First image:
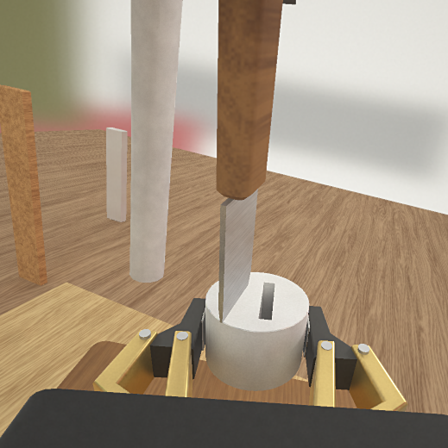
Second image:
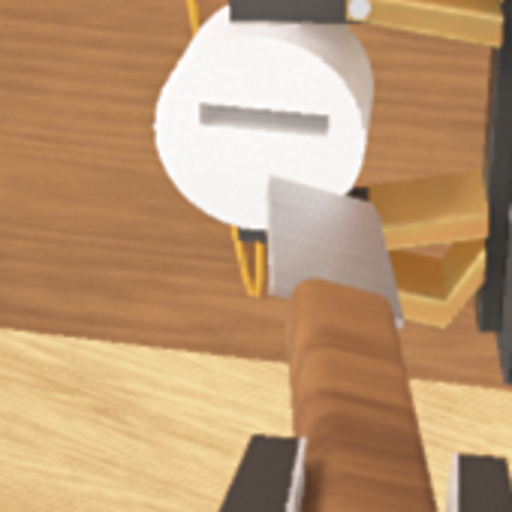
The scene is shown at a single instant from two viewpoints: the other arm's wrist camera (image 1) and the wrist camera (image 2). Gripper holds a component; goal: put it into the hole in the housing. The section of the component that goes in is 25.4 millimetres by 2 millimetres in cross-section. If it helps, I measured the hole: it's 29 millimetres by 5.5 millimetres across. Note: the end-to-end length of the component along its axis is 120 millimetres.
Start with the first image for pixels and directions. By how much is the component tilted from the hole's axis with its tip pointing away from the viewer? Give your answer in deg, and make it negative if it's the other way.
10
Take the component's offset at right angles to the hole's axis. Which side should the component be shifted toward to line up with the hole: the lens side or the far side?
the far side
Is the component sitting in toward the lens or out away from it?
in
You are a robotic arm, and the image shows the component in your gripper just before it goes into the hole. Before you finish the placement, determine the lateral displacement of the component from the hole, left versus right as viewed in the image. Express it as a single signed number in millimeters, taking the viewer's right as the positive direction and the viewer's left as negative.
-13.7 mm
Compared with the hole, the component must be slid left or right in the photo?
Right
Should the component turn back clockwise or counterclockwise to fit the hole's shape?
counterclockwise
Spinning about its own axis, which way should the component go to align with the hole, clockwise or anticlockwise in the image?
It should go anticlockwise.
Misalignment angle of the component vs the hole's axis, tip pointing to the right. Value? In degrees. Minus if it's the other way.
-1
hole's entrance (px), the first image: (267,299)
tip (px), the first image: (235,302)
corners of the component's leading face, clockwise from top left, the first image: (246,284), (248,284), (222,323), (219,322)
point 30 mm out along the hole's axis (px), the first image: (272,238)
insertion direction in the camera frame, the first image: [-0.07, 0.92, 0.39]
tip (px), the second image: (321,190)
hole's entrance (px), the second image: (263,120)
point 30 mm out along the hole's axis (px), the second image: (241,178)
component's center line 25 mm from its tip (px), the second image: (328,243)
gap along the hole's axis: 6.6 mm
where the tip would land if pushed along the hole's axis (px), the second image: (324,177)
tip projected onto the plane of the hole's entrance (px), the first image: (234,315)
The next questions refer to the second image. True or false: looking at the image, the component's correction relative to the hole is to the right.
False
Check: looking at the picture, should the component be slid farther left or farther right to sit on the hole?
Farther left
